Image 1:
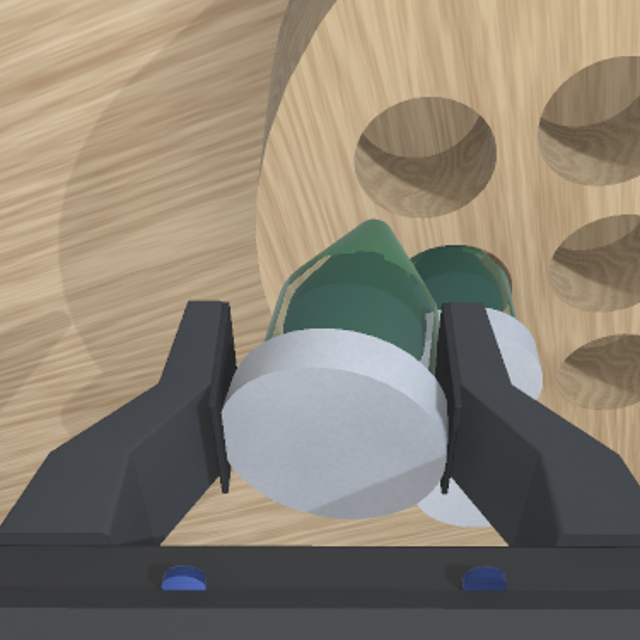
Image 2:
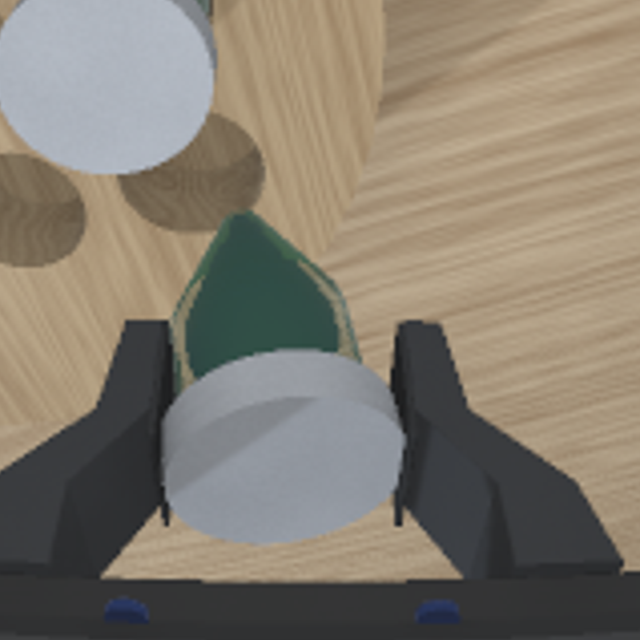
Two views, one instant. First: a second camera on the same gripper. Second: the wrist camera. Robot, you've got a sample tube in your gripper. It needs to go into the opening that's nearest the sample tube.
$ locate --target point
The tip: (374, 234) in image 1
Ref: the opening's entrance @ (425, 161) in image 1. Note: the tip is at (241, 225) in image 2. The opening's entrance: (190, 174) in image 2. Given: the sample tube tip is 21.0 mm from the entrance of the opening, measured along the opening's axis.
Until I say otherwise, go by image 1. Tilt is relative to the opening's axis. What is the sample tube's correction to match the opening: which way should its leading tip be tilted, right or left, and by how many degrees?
Left, 8 degrees
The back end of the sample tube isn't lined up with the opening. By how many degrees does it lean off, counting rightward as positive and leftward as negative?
-8°
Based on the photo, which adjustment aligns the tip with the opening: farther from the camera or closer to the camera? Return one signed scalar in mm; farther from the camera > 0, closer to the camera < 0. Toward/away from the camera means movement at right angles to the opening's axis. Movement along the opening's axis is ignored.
-1.5
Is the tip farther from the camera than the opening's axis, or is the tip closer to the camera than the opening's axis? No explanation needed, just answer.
Farther
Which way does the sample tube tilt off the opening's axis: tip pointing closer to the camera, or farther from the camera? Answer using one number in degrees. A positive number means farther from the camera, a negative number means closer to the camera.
3
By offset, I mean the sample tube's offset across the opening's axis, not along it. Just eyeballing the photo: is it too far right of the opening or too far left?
It's too far left.
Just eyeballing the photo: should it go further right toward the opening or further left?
It should go further right.
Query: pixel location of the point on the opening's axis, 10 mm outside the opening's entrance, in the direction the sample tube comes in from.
(428, 188)
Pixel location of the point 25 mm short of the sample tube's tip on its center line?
(357, 317)
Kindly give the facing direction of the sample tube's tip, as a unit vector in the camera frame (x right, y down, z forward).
[0.15, -0.67, 0.73]
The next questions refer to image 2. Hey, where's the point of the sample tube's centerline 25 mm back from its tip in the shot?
(259, 323)
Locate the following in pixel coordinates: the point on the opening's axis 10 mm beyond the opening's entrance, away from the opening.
(185, 203)
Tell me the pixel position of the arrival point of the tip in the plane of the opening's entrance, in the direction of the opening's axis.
(245, 161)
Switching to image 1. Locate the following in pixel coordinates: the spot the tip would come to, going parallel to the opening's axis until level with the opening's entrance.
(372, 172)
